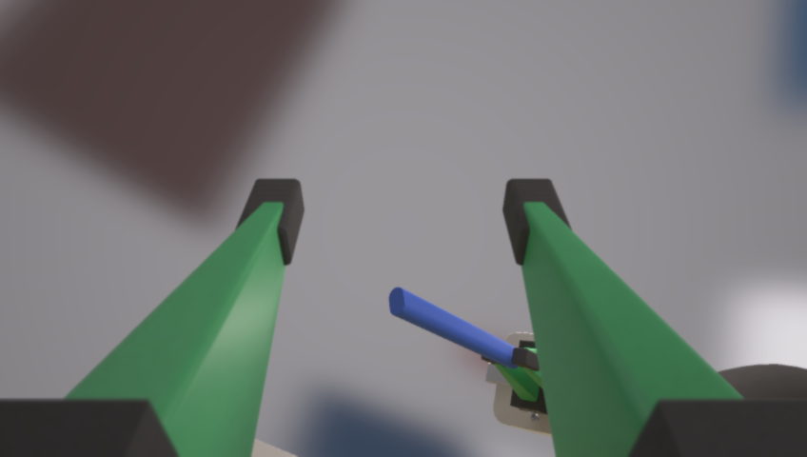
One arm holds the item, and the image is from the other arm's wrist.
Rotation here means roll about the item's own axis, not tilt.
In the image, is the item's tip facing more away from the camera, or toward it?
Toward
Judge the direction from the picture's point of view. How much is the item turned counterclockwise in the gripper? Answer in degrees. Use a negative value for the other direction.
24
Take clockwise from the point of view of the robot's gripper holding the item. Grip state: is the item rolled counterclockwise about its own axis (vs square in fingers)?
No
